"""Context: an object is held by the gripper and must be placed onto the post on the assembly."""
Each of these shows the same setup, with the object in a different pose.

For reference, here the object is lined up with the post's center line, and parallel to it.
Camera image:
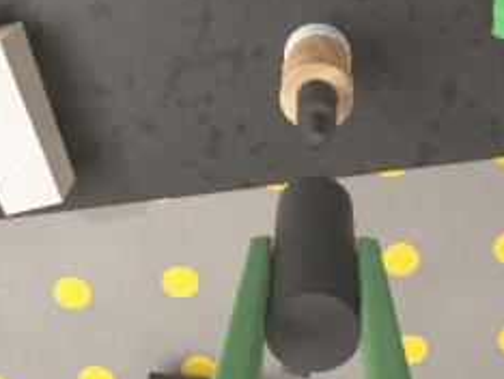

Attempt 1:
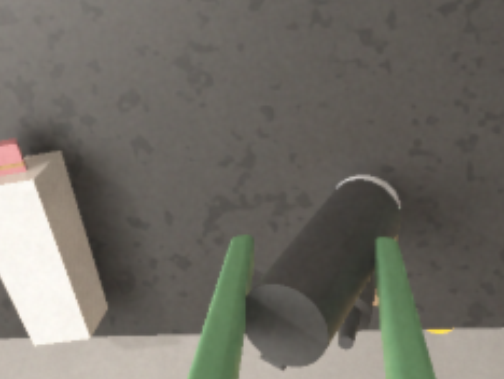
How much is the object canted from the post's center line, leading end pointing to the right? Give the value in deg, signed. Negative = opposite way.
+15.0
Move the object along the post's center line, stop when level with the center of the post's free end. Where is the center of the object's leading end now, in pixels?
(366, 207)
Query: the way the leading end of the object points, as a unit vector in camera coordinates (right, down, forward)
[0.37, -0.33, 0.87]

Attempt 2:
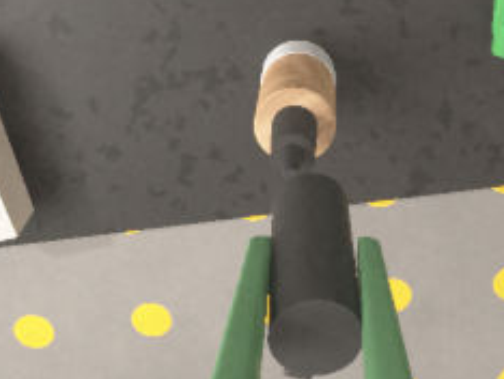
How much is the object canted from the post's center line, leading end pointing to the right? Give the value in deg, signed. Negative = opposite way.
-2.1
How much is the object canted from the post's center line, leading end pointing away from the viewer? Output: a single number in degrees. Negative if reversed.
-2.2
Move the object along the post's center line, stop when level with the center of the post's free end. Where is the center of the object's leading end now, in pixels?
(310, 184)
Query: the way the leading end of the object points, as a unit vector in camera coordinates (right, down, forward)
[-0.04, -0.41, 0.91]
